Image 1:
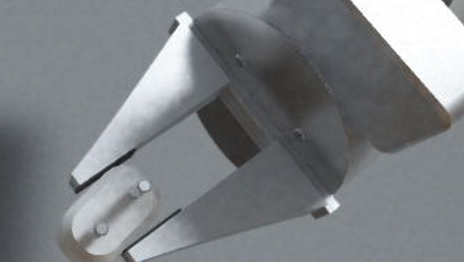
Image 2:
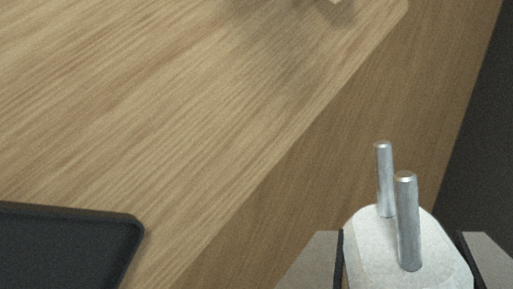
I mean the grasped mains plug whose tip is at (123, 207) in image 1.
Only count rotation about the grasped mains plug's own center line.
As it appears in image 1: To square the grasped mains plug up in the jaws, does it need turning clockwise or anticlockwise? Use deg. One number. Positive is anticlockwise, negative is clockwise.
-9.1
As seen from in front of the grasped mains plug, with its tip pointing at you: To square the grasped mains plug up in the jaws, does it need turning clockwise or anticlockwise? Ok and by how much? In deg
9.1° clockwise
